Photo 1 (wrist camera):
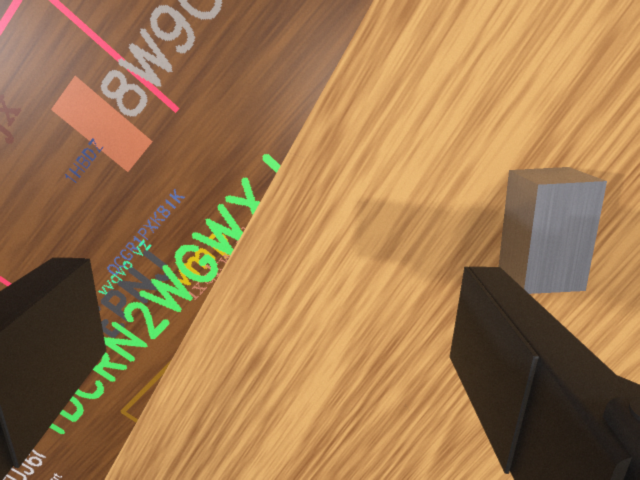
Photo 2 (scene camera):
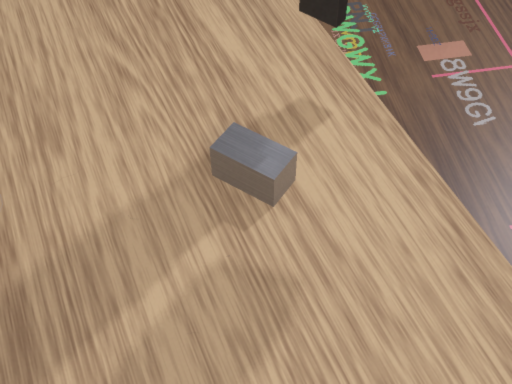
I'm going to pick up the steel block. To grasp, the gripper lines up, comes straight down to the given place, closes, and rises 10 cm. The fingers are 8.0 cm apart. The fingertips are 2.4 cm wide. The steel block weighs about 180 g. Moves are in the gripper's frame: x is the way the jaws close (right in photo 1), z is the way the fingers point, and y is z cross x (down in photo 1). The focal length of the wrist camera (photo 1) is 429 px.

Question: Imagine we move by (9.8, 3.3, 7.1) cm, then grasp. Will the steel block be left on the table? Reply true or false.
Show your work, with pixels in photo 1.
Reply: Open fingertips: (434, 293) and (627, 297)
Their height above the table: 1.1 cm
Way in: clear.
The fingers overlap it by 1.2 cm from their tips.
Width at the pads: 2.2 cm
Once gripped, the pads press on it head-on.
Weight: about 180 g
Center of mass: (546, 229), 2.0 cm horizontally from the middle of where it's gripped
The pads can hold that.
Answer: false

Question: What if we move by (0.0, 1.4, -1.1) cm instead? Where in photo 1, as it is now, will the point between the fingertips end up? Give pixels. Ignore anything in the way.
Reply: (275, 392)
